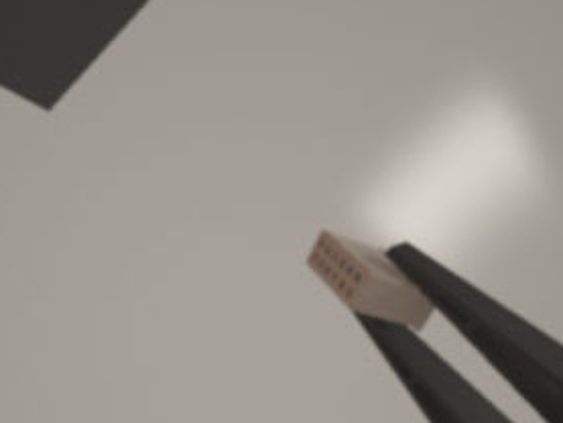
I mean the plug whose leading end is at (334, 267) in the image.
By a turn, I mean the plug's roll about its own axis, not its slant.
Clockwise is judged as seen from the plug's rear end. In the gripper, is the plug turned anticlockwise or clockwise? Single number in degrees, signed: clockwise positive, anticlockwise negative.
17

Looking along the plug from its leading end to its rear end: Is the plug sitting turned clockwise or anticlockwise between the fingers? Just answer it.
anticlockwise

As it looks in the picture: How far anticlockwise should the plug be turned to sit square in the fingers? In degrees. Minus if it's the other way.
-17

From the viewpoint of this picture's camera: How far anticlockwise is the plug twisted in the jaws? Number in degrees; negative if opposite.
17
